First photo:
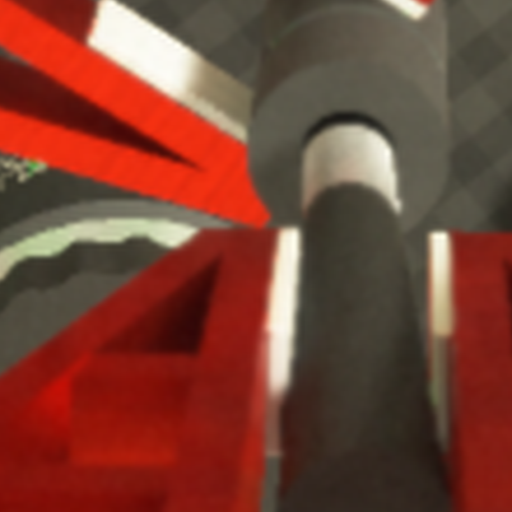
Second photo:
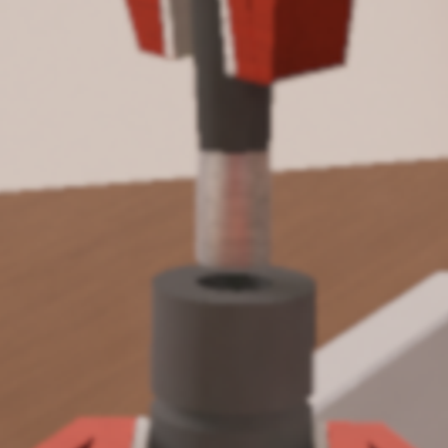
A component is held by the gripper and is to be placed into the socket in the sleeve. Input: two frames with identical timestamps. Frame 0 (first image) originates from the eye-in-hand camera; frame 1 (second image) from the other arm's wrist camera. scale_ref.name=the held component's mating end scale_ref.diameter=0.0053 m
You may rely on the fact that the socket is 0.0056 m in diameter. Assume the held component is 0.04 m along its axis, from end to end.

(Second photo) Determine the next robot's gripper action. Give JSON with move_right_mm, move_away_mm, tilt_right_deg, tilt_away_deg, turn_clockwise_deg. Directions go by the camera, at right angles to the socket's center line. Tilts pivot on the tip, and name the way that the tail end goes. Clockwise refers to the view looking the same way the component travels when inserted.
{"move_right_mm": 0.0, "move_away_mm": 0.0, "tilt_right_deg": 1, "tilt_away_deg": -2, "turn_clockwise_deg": 0}
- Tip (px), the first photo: (347, 165)
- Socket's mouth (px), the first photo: (347, 155)
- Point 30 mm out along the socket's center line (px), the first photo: (334, 405)
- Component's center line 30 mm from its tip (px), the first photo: (360, 421)
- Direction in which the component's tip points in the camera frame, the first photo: [-0.05, -0.31, 0.95]
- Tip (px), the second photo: (234, 261)
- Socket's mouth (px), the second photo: (234, 282)
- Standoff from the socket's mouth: 1.5 mm
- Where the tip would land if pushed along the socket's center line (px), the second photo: (234, 282)
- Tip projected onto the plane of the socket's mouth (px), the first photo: (348, 155)
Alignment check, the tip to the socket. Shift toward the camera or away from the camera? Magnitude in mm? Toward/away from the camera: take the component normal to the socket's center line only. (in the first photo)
0.0 mm
